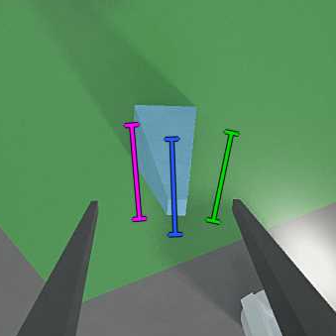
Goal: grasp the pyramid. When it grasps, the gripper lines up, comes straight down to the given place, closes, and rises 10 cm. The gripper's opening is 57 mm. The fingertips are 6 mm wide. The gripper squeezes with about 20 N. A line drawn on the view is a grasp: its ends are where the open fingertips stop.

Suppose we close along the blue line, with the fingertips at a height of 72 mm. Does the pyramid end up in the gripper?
Yes.
